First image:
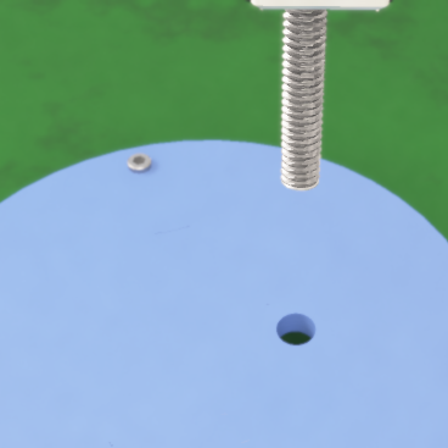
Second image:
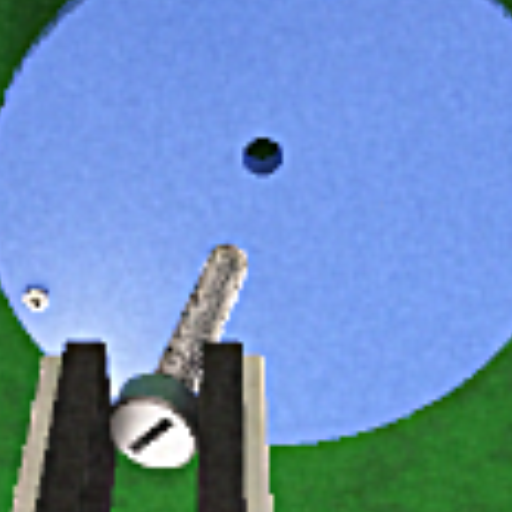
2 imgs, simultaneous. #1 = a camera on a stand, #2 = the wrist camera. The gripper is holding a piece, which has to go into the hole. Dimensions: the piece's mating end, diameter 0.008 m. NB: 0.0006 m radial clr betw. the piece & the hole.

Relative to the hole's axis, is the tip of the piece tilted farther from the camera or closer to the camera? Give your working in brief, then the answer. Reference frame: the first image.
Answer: If it were straight, the piece would be seen about 45° from end-on
It's seen about 60° from end-on
Its back end leans 60 - 45 = 15° farther from the camera, so its tip points closer to the camera
Answer: Closer
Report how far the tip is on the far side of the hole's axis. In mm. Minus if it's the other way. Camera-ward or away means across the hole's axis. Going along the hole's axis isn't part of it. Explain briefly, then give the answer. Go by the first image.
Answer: The first image: tip at [300, 181], hole at [296, 329]
The second image: tip at [229, 259], hole at [262, 157]
Let g be the gap along the axis, d the offset away from the first image's camera, and s the offset to the right in the first image
s ≈ -0.3 mm
In the first image it looks 29.7 mm out along the axis: 0.58 g + 0.81 d = 29.7
In the second image it looks -7.6 mm across the axis (right is positive): -0.98 d + 0.18 s = -7.6
Solving: g = 40.5 mm, d = 7.7 mm
Answer: 7.7
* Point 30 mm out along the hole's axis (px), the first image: [299, 244]
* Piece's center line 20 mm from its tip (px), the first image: [303, 89]
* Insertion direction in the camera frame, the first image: [-0.08, 0.61, 0.79]
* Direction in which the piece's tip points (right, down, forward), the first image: [-0.07, 0.79, 0.61]
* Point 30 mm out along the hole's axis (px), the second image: [266, 231]
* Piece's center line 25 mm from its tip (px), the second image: [195, 336]
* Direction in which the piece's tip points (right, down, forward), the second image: [0.25, -0.66, 0.71]
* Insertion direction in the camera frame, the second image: [0.00, -0.69, 0.72]
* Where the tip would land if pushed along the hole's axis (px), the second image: [228, 155]
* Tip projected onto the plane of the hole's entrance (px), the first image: [295, 303]
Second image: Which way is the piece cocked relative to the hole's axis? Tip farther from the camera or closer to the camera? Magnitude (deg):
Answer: 2° farther
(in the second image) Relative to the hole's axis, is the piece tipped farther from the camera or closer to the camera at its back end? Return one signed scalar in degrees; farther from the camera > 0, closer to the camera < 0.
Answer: -2
